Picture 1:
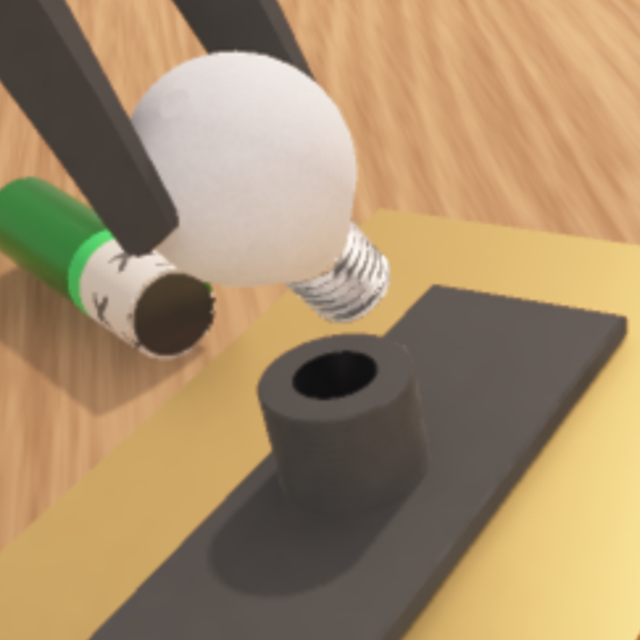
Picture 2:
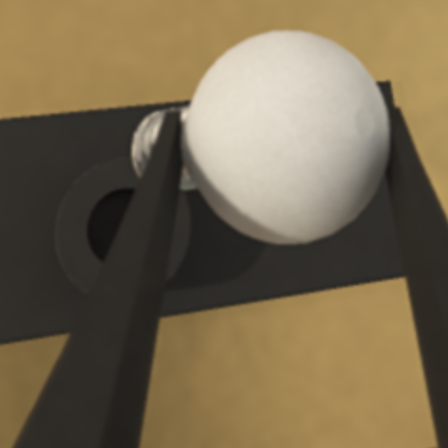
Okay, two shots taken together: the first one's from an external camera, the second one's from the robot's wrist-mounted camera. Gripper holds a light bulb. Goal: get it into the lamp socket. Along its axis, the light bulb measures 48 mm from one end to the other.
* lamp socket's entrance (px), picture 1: (335, 374)
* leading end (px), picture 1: (351, 286)
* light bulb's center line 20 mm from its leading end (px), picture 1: (285, 218)
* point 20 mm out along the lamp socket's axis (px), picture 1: (312, 272)
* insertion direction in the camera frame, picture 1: [0.10, 0.81, 0.58]
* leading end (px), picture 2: (161, 150)
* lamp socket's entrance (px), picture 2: (124, 227)
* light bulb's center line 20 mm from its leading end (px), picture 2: (235, 140)
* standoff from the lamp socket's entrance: 23 mm
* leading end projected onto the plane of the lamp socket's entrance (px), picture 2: (150, 162)
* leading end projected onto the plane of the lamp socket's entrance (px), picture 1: (376, 405)
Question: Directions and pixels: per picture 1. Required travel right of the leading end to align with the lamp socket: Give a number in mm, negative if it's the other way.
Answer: -6
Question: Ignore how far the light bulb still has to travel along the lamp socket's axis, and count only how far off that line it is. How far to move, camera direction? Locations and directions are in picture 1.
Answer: 12 mm away from the camera.
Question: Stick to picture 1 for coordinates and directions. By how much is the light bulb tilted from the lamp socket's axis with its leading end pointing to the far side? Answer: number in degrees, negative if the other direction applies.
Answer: 23
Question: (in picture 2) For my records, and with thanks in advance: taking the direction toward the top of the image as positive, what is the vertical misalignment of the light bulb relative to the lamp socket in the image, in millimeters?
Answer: +12 mm
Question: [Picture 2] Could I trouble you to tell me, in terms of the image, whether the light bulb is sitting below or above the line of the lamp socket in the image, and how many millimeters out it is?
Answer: Above, 12 mm
